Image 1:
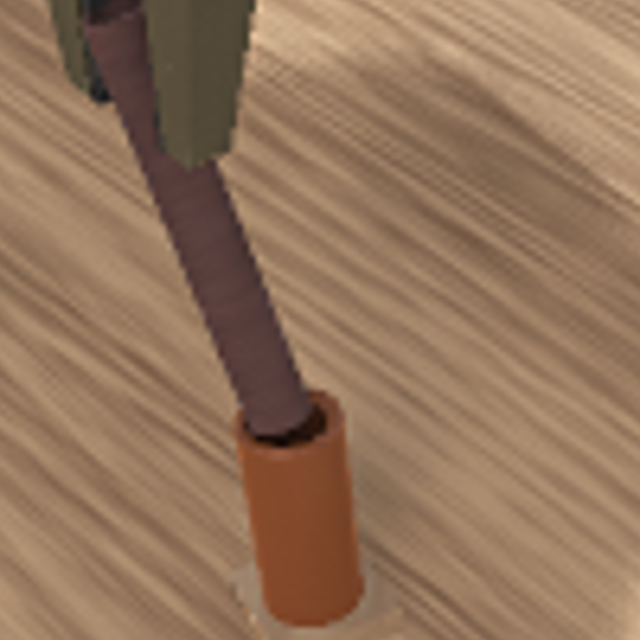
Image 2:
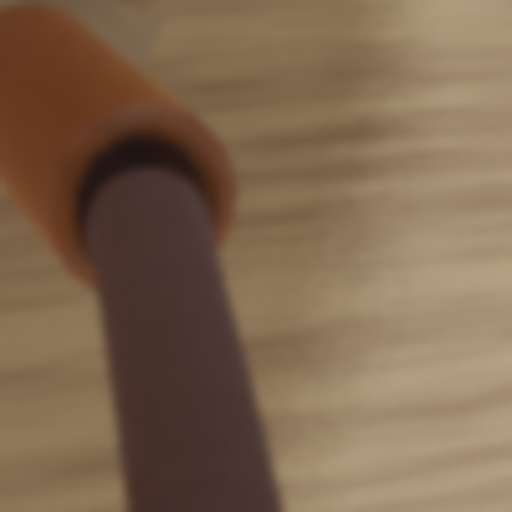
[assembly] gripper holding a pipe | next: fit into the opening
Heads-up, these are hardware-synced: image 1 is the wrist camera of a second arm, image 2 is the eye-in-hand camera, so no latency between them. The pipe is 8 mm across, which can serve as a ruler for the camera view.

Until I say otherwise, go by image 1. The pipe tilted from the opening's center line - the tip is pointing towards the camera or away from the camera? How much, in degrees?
7° towards
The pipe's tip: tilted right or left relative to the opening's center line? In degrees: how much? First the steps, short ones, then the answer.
Tip at (280, 414)
50 mm back along its center line: (127, 37)
If it were straight, that would be at (226, 35)
The difference has a component of 99.8 px left
At about 9.76 px/mm, that's 99.8 / 9.76 = 10.2 mm
Its back end leans asin(10.2 / 50) = 12° that way, so its tip points right
Final answer: 12° right
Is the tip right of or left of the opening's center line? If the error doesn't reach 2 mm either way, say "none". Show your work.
Tip at (280, 414), opening at (287, 418)
Gap along the axis ≈ 1.1 mm
Pushed straight in, it lands at (281, 421)
Its miss has a component of 7.2 px left
Scale that way ≈ 8.47 px/mm
Offset = 7.2 / 8.47 = 0.9 mm
Final answer: none
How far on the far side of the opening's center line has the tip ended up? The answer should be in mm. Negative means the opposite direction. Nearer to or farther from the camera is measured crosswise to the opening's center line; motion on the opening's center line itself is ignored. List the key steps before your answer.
Image 1: tip at (280, 414), opening at (287, 418)
Image 2: tip at (147, 225), opening at (145, 205)
Let g be the gap along the axis, d the offset away from image 1's camera, and s the offset to the right in image 1
s ≈ -0.9 mm
In image 1 it looks 0.5 mm out along the axis: 0.78 g + 0.63 d = 0.5
In image 2 it looks 1.0 mm out along the axis: 0.44 g - 0.89 d - 0.09 s = 1.0
Solving: g = 1.1 mm, d = -0.5 mm
Final answer: -0.5
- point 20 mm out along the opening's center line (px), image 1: (268, 279)
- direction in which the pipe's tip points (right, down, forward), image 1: [0.27, 0.72, 0.64]
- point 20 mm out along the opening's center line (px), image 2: (253, 321)
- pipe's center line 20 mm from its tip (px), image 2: (178, 373)
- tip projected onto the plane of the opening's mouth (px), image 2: (142, 220)
